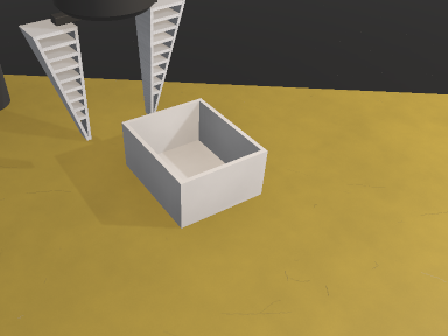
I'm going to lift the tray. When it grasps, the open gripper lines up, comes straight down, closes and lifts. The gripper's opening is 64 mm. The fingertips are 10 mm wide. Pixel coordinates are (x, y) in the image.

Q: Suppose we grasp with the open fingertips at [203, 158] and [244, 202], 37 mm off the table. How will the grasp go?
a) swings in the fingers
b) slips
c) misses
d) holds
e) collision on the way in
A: d
